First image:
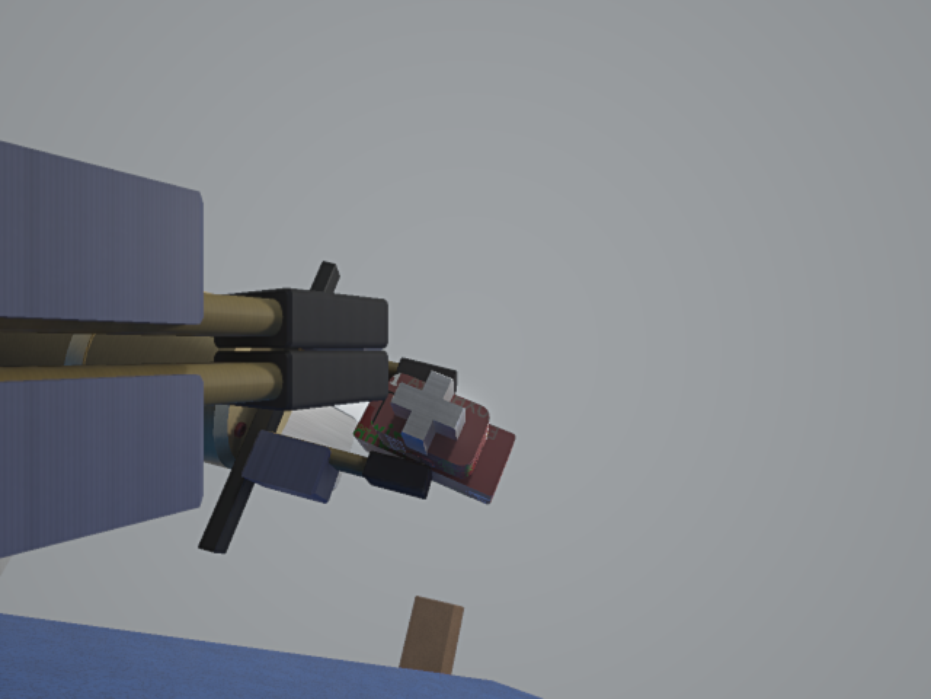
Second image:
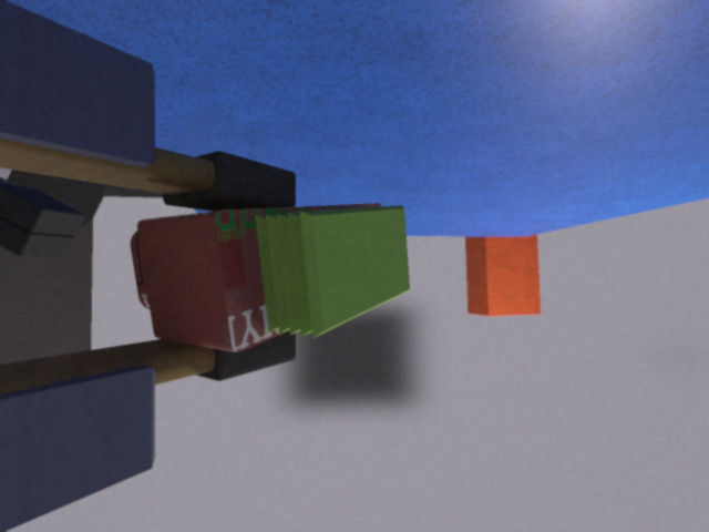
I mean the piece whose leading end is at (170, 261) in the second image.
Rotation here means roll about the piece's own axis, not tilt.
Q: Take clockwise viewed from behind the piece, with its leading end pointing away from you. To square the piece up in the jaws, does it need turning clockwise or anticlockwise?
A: clockwise
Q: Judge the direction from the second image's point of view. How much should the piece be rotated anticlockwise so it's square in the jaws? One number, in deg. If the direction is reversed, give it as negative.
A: -9
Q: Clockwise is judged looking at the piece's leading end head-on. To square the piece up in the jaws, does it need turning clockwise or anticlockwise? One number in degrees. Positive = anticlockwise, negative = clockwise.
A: 9
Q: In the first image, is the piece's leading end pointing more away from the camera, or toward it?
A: toward
